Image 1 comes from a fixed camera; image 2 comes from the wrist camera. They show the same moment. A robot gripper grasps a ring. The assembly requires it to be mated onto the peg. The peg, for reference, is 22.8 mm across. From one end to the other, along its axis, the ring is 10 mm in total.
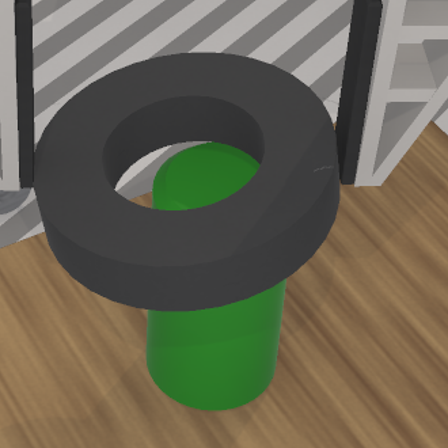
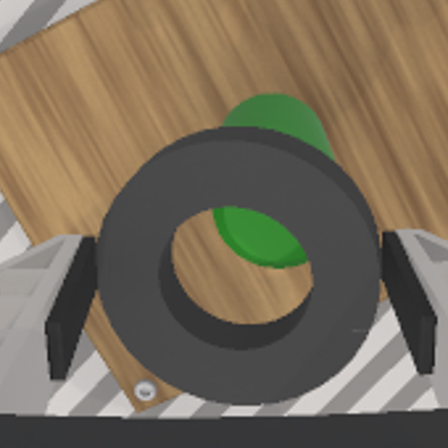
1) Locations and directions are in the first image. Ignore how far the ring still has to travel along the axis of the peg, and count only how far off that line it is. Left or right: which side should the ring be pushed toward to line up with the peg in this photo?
right

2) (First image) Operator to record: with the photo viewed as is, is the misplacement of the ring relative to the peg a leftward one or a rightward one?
Leftward

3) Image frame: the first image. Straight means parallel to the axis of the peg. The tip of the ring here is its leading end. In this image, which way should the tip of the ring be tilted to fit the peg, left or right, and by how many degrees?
Left, 9 degrees

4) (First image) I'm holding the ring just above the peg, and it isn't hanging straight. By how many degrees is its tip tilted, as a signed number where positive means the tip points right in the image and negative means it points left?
9°

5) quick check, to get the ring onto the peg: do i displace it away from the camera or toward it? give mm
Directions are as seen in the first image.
away from the camera, 7.9 mm

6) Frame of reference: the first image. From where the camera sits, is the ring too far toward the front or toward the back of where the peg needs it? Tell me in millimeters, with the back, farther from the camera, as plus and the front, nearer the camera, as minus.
-7.9 mm

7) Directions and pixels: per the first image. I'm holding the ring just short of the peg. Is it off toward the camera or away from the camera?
It's off toward the camera.

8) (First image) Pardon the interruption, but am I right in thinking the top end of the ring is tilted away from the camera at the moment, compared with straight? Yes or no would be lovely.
No

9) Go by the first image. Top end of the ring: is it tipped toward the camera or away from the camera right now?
toward

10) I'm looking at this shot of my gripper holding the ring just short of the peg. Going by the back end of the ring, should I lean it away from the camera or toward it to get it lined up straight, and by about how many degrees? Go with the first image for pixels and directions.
Away from the camera, 2°
